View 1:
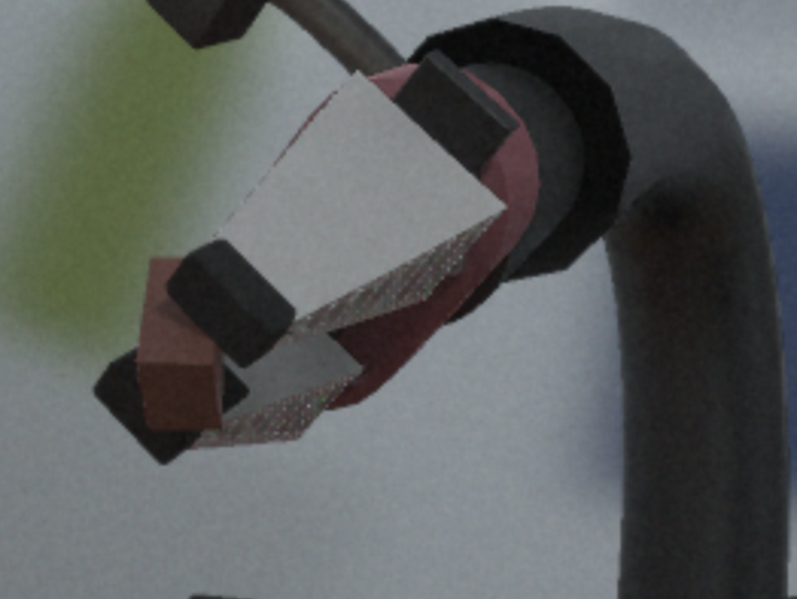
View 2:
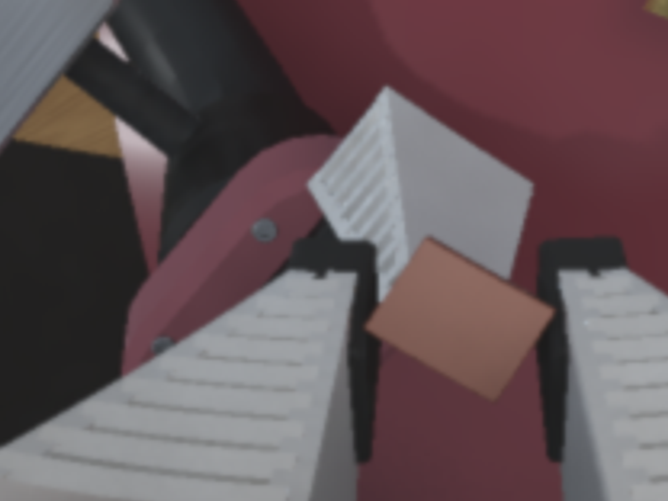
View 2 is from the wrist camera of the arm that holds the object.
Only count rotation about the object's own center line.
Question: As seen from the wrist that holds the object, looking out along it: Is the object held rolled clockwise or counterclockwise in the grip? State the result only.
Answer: Clockwise
